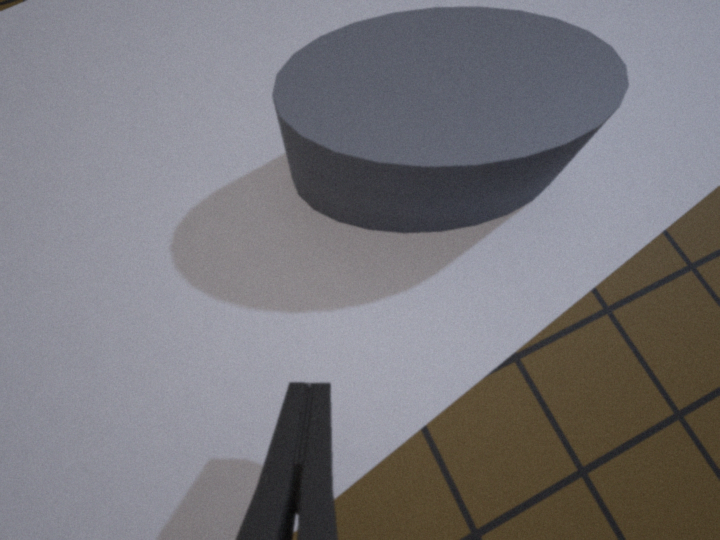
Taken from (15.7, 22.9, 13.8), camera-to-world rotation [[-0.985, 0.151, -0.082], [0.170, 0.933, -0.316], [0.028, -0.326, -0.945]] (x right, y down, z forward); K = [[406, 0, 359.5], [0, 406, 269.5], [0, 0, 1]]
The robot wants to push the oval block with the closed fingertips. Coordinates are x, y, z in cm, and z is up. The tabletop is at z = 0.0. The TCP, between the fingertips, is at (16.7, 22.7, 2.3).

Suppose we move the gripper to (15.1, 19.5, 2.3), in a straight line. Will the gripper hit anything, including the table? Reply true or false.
false

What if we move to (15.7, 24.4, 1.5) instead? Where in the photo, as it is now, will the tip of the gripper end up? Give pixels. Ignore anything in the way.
(355, 466)

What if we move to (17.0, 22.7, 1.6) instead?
(299, 409)
